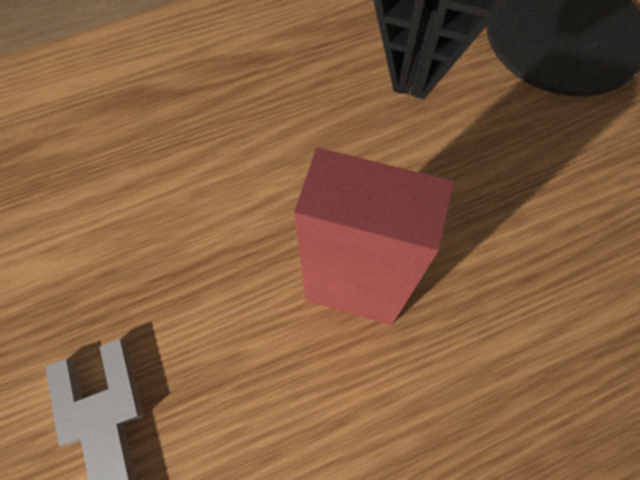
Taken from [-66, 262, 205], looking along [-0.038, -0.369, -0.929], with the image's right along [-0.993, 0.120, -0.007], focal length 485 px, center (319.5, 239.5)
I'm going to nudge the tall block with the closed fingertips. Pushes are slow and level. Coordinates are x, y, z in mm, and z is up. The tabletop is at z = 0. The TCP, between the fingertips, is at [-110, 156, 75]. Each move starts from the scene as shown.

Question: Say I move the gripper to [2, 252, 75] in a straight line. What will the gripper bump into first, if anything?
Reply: The tall block

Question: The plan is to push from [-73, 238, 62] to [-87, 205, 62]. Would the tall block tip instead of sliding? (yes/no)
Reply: yes

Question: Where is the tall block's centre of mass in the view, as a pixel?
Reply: [361, 255]
